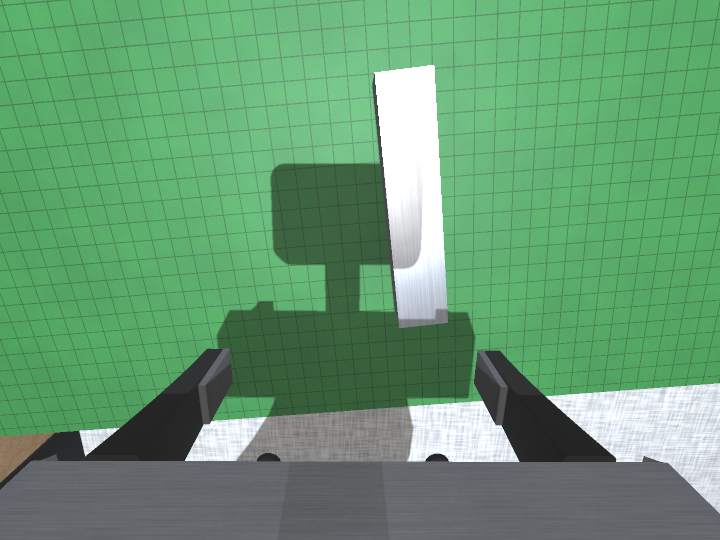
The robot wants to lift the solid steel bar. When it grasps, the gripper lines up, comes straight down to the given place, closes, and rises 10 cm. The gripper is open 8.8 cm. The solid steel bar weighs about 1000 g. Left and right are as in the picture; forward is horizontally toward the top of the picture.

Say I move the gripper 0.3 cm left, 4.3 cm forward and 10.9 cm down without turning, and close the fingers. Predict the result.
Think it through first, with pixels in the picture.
Open fingertips: (277, 206) and (422, 208)
Their height above the table: 1.2 cm
Way in: a finger hits the solid steel bar at (431, 200).
Answer: A finger hits the solid steel bar on the way in.
